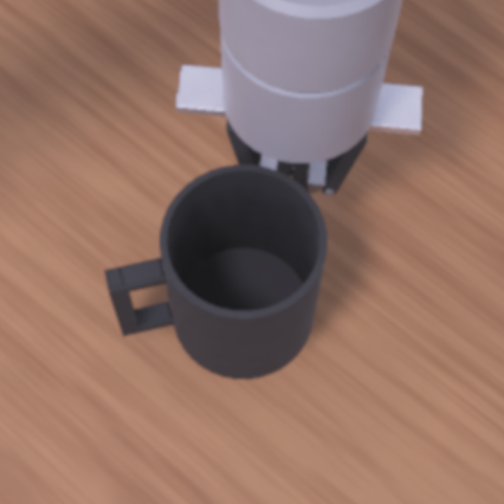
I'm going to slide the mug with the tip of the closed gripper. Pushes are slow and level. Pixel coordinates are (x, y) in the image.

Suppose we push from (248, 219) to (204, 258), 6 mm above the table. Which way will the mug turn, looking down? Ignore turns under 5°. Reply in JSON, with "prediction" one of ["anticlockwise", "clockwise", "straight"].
{"prediction": "anticlockwise"}
